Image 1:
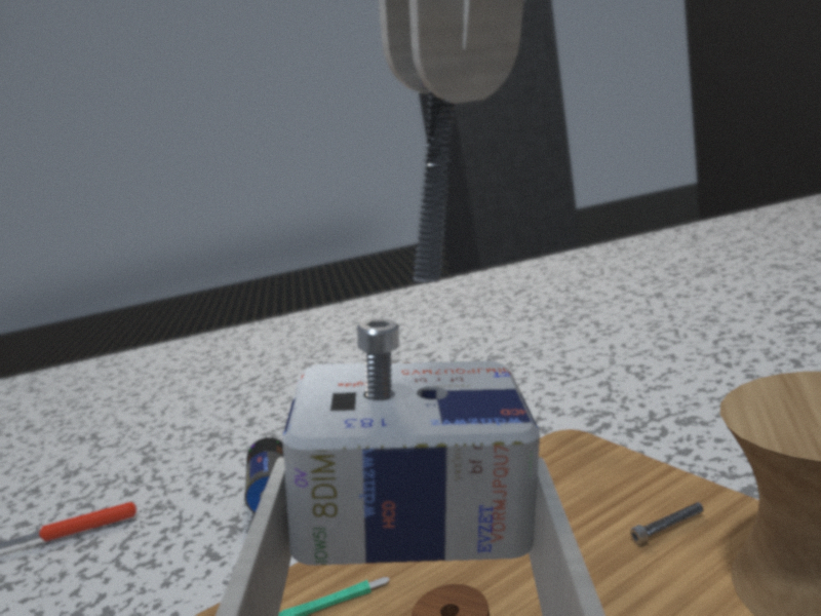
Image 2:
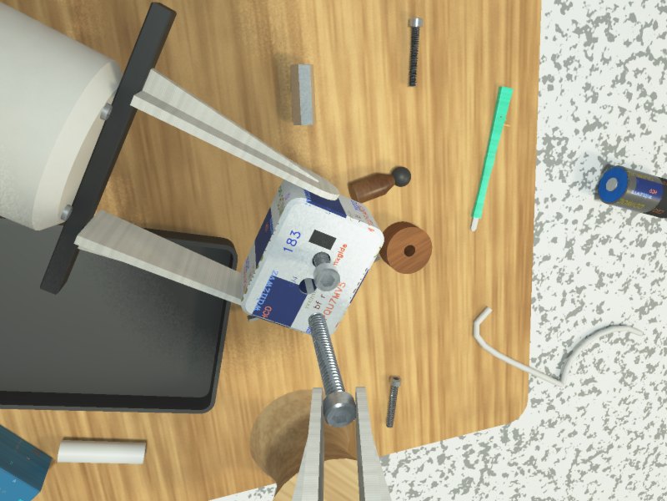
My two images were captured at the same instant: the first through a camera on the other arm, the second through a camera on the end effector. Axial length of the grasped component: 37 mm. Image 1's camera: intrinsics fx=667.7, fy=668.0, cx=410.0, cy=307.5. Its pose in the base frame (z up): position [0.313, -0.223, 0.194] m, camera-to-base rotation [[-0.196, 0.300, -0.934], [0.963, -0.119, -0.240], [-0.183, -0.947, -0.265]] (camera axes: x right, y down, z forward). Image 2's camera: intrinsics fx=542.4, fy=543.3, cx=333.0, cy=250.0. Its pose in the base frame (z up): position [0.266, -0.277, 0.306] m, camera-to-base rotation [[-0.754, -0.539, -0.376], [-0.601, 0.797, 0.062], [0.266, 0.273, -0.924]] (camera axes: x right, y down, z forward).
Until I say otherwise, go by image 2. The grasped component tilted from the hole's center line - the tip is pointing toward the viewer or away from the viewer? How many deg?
Toward, 6°

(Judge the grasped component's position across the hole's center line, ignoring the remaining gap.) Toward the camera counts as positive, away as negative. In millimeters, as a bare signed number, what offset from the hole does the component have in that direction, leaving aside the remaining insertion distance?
1.3

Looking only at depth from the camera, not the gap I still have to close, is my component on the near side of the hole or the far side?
It's on the near side.
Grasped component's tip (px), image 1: [426, 280]
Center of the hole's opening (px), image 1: [432, 392]
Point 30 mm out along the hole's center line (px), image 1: [433, 236]
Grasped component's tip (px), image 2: [316, 318]
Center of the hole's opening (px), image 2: [308, 286]
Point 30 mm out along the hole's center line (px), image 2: [320, 338]
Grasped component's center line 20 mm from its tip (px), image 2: [328, 367]
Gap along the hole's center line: 22.1 mm
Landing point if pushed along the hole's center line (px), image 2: [308, 282]
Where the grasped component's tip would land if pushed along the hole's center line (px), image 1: [426, 394]

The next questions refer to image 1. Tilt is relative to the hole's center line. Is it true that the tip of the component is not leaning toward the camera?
No

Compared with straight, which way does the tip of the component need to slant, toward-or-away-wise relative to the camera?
Away from the camera
